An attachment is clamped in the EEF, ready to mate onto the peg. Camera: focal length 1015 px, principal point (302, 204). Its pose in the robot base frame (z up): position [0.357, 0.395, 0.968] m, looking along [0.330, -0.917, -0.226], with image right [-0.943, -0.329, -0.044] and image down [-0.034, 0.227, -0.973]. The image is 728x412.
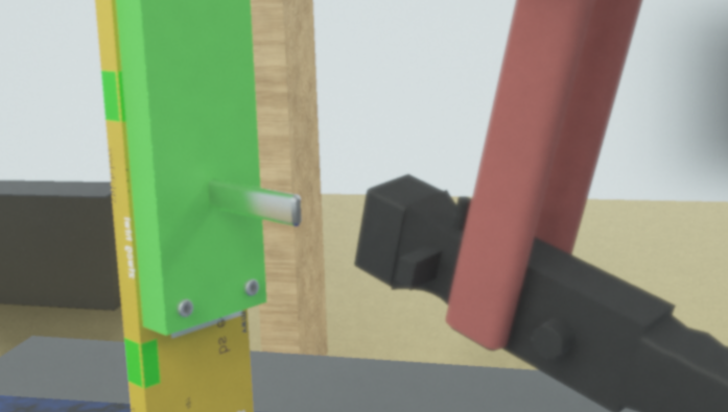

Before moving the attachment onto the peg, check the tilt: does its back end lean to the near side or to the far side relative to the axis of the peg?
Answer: Far side
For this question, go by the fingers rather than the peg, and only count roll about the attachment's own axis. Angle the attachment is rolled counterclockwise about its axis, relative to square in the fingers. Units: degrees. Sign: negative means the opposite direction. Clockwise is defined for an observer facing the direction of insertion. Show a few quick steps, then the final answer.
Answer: Across its leading end, its midline runs from (374, 257) to (388, 179)
Square in the fingers, that would run from (374, 257) to (388, 179)
So it's rolled about 0°
Answer: 0
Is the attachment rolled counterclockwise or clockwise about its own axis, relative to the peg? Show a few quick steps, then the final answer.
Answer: Across its leading end, its midline runs from (374, 257) to (388, 179)
Matched to the peg, that would run from (372, 258) to (389, 179)
So it's rolled about 3° counterclockwise
Answer: Counterclockwise
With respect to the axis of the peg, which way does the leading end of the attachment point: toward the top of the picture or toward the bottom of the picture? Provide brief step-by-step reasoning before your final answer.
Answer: Leading end at (381, 219)
50 mm back along its center line: (599, 335)
If it were straight, that would be at (603, 263)
The difference has a component of 72.5 px toward the bottom of the picture
At about 5.9 px/mm, that's 72.5 / 5.9 = 12.3 mm
Its back end leans asin(12.3 / 50) = 14° that way, so its leading end points toward the top of the picture
Answer: Up
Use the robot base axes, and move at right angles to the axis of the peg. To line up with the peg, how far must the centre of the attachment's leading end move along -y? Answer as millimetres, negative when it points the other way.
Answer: 0.0
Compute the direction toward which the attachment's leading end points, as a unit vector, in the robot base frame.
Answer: [0.88, -0.39, 0.28]
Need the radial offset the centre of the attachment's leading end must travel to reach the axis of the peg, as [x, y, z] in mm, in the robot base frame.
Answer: [0.0, 0.0, -1.8]
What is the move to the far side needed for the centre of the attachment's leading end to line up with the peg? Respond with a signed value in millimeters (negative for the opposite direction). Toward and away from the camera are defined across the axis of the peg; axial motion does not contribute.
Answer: 0.6
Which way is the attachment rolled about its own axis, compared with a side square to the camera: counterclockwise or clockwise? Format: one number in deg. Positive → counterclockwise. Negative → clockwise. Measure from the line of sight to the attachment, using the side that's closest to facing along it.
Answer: 32
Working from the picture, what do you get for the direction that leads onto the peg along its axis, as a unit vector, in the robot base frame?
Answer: [0.88, -0.47, 0.00]
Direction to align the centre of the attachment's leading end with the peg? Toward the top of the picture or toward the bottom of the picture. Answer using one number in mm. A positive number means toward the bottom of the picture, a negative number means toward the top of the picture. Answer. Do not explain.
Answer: 1.7
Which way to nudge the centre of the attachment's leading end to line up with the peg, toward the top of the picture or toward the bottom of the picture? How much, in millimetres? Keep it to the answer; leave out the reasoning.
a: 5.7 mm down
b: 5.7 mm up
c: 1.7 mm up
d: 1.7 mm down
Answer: d
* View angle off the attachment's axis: 59 degrees
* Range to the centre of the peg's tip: 22.3 cm
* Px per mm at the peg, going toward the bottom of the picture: 4.6
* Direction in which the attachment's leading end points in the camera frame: [-0.71, -0.39, 0.58]
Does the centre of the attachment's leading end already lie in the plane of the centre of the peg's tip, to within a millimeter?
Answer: No
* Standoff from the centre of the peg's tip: 24.6 mm
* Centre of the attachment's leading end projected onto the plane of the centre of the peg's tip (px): (298, 203)
